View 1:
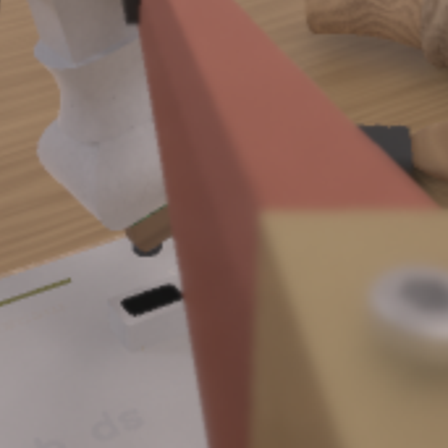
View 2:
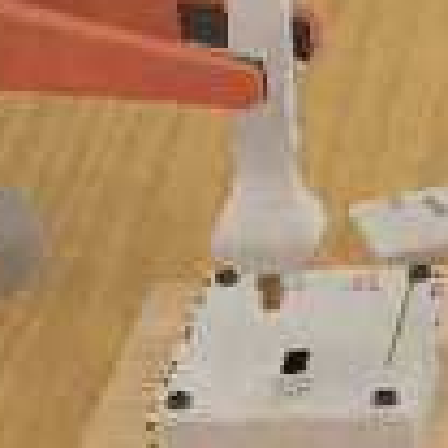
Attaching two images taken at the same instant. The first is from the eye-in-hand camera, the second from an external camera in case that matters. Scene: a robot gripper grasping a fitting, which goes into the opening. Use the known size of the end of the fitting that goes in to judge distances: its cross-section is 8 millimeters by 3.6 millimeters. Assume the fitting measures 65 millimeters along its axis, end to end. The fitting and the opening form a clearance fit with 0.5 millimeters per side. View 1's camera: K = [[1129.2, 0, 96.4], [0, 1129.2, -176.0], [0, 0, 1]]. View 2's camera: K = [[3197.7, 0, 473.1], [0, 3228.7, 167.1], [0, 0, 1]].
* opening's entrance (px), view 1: (152,299)
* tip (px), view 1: (158,237)
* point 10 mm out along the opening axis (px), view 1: (147,238)
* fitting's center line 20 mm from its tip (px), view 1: (119,117)
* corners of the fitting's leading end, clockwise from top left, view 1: (135,244), (170,222), (180,231), (144,253)
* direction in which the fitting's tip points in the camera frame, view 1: [0.28, 0.92, 0.27]
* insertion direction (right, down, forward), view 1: [0.08, 0.97, 0.21]
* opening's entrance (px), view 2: (295,362)
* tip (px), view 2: (272,307)
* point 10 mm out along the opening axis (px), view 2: (289,314)
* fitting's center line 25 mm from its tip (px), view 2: (266,176)
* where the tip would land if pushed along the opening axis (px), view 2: (278,363)
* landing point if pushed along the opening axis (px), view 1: (163,310)
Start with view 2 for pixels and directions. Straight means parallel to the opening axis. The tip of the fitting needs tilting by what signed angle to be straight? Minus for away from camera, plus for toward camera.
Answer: -12°
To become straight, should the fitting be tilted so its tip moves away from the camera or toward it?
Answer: It should be tilted so its tip moves away from the camera.
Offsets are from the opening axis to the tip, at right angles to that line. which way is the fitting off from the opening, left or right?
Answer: left
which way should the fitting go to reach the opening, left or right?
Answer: right
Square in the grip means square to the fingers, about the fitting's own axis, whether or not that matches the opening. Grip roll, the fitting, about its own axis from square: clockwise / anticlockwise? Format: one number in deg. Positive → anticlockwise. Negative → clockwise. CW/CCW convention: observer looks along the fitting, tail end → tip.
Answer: 26
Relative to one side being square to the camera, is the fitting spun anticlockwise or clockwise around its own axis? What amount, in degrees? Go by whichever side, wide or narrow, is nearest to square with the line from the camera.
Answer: Hard to tell from this view: somewhere between 40° clockwise and 8° anticlockwise. A closer look or another angle would help.
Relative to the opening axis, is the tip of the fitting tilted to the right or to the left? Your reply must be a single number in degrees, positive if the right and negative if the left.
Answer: -4
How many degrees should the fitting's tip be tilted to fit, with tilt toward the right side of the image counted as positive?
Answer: 4°
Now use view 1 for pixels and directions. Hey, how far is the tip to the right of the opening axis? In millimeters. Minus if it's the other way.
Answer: 1.6
